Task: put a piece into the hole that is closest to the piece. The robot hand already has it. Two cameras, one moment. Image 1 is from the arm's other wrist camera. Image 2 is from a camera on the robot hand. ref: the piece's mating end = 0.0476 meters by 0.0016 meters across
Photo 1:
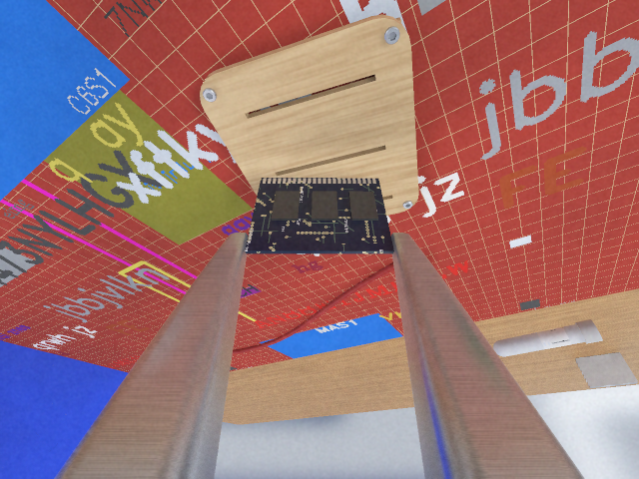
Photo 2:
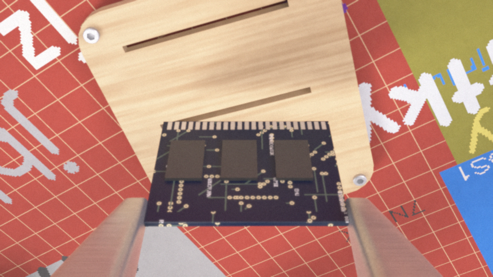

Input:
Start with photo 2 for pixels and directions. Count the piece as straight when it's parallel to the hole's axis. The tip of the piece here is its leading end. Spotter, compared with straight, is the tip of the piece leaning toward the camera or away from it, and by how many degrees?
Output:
Toward the camera, 3.0°
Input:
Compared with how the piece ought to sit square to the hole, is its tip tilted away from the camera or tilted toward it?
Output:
Toward it
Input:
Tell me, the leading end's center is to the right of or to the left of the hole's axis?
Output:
Right
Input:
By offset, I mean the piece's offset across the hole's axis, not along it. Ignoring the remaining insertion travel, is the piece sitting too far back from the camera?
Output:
No.
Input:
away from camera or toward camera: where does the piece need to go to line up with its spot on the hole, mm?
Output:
away from camera, 2 mm
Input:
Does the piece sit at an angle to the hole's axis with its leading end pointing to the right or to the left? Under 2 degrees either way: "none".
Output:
none
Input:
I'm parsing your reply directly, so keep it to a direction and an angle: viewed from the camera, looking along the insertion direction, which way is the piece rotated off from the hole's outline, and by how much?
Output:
clockwise 16.6°
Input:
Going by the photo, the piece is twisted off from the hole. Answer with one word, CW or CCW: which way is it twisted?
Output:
CW
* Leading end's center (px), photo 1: x=319, y=179
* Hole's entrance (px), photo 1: x=328, y=161
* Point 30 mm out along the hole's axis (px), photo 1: x=329, y=212
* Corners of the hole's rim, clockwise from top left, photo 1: x=275, y=172, x=385, y=145, x=385, y=149, x=276, y=176
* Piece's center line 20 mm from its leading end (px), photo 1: x=319, y=212
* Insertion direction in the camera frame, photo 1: [0.00, -0.78, 0.63]
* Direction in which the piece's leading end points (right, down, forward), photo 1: [0.00, -0.74, 0.67]
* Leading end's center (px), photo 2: x=246, y=123
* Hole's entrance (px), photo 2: x=234, y=109
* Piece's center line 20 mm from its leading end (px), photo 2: x=246, y=169
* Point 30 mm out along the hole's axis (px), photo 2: x=232, y=171
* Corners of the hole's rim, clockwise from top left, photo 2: x=159, y=124, x=310, y=86, x=311, y=92, x=162, y=130
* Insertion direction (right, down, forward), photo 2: [0.00, -0.59, 0.81]
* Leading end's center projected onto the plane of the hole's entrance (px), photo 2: x=246, y=104
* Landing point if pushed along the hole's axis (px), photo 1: x=319, y=164
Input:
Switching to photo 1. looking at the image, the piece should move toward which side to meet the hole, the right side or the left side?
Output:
the right side
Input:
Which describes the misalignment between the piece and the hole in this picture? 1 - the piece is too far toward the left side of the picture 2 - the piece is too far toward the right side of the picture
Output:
1
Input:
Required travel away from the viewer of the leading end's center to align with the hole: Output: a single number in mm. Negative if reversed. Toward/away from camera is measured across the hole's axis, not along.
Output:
-1
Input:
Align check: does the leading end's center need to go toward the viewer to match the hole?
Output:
Yes
